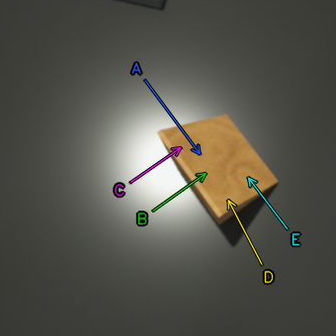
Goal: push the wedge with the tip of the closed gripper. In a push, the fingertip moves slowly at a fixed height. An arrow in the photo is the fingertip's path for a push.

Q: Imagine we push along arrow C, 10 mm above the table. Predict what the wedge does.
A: It slides, and turns clockwise by about 45° (seen from above).
